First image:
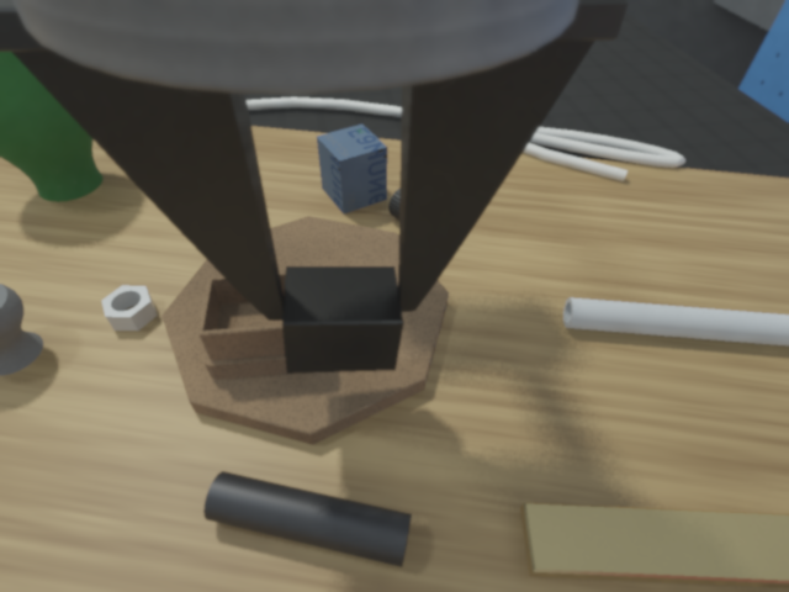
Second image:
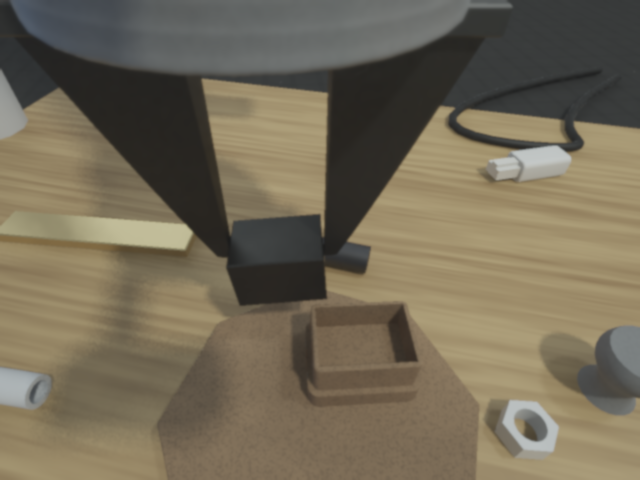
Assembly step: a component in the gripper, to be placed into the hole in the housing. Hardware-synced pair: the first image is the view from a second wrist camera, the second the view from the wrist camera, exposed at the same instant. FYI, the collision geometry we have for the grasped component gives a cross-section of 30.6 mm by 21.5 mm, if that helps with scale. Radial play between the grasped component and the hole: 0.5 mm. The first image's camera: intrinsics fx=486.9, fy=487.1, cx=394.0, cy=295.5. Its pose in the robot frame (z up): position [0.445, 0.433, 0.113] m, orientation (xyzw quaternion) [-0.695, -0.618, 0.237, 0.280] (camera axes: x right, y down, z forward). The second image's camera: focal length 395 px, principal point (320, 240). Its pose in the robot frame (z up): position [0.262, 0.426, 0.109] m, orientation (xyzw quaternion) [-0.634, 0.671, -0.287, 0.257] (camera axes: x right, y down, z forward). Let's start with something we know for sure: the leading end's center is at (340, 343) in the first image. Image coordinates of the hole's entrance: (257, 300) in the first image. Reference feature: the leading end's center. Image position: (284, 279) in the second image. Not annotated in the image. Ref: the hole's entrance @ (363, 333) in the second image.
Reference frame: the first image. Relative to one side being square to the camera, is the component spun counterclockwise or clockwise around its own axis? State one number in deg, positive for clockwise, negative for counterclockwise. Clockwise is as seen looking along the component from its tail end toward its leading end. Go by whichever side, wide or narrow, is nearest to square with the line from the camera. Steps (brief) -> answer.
Across its leading end, its midline runs from (290, 344) to (390, 341)
Square to the camera, that would run from (290, 341) to (390, 344)
So it's rolled about 3° counterclockwise
=> -3

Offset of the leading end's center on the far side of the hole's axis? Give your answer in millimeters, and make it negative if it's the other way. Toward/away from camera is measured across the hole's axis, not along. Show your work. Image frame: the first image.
The first image: leading end at (340, 343), hole at (257, 300)
The second image: leading end at (284, 279), hole at (363, 333)
Let g be the gap along the axis, d the offset away from the first image's camera, and s the offset to the right in the first image
s ≈ 22.6 mm
In the first image it looks -18.6 mm out along the axis: 0.7 g + 0.71 d - 0.07 s = -18.6
In the second image it looks 12.9 mm out along the axis: 0.54 g - 0.76 d - 0.37 s = 12.9
Solving: g = 2.4 mm, d = -26.3 mm
=> -26.3

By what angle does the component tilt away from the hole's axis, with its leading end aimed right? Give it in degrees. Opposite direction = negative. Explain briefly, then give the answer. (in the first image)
Leading end at (340, 343)
20 mm back along its center line: (342, 296)
If it were straight, that would be at (336, 297)
The difference has a component of 6.4 px right
At about 3.73 px/mm, that's 6.4 / 3.73 = 1.7 mm
Its tail end leans asin(1.7 / 20) = 5° that way, so its leading end points left
=> -5
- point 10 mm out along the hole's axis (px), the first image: (250, 278)
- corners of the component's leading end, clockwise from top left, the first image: (291, 317), (386, 316), (393, 369), (288, 373)
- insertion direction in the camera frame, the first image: [-0.02, 0.68, 0.73]
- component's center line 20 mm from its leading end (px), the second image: (276, 241)
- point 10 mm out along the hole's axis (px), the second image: (367, 315)
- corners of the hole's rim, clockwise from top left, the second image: (314, 307), (403, 303), (418, 361), (319, 366)
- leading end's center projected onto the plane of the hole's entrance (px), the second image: (284, 283)
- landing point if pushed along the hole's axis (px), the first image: (341, 348)

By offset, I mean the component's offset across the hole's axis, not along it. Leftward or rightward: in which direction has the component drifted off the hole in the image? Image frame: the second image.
Leftward

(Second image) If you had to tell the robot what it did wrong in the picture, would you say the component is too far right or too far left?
I'd say it's too far left.
